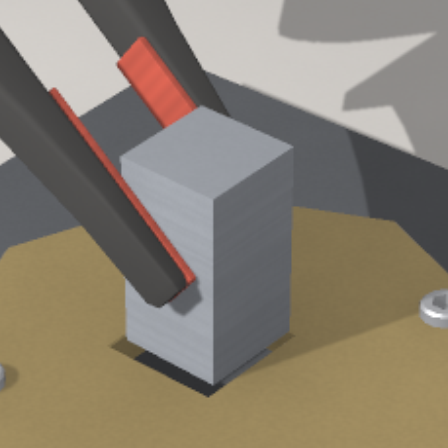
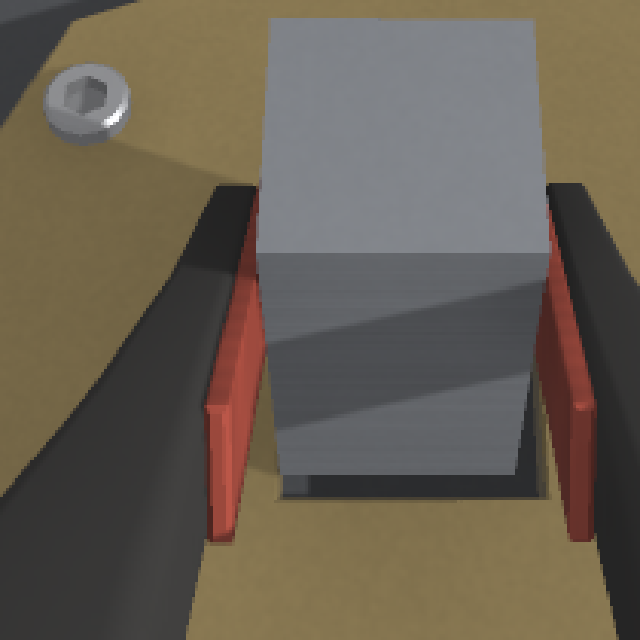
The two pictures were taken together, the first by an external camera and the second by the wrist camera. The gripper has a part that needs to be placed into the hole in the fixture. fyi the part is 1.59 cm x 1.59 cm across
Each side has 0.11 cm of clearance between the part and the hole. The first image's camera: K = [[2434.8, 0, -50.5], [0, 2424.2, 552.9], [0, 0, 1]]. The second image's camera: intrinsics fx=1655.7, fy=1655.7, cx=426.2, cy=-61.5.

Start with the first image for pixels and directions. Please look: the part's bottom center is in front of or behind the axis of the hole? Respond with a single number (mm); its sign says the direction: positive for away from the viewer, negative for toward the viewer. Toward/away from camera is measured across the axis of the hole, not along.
+1
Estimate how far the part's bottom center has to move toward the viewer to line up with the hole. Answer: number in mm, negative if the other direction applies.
+1
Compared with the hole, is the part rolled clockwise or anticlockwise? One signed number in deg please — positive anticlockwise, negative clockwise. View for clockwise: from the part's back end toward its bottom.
0
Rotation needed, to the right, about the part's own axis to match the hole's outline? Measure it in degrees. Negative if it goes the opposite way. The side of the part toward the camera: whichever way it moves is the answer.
0
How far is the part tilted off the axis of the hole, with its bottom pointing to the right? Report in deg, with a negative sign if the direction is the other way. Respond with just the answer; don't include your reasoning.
-1
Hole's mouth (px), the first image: (202,339)
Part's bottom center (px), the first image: (208,335)
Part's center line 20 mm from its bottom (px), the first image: (207,215)
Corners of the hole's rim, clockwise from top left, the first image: (109,345), (196,286), (295,333), (208,396)
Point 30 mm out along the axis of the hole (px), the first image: (196,154)
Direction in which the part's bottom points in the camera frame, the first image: [0.08, 0.74, 0.67]
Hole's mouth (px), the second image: (411,370)
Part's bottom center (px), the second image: (397,366)
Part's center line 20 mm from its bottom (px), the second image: (400,220)
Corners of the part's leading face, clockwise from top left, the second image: (290,266), (504,266), (514,474), (280,475)
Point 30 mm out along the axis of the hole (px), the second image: (420,146)
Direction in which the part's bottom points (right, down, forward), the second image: [-0.02, 0.65, 0.76]
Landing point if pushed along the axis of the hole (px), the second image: (397,368)
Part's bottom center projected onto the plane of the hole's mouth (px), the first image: (208,337)
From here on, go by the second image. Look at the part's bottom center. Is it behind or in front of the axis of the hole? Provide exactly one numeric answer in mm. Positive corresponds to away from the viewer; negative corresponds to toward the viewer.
0
